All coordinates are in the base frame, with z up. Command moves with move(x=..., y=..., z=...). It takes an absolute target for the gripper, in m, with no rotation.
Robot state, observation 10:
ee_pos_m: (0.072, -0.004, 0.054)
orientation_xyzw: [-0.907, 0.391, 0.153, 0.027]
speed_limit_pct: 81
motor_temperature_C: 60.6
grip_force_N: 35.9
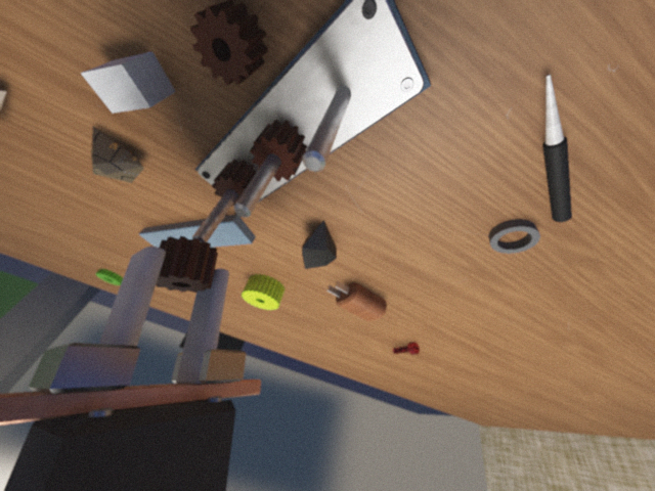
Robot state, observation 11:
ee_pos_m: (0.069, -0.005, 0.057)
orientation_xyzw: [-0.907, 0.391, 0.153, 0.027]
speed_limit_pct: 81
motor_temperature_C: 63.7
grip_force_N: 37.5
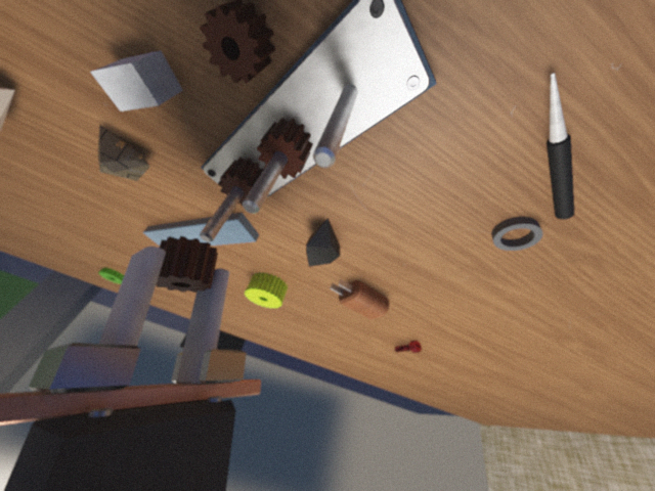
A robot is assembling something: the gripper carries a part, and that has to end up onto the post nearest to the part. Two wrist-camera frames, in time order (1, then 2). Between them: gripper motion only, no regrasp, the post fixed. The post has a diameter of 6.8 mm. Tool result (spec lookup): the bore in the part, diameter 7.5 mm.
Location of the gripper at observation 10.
(0.072, -0.004, 0.054)
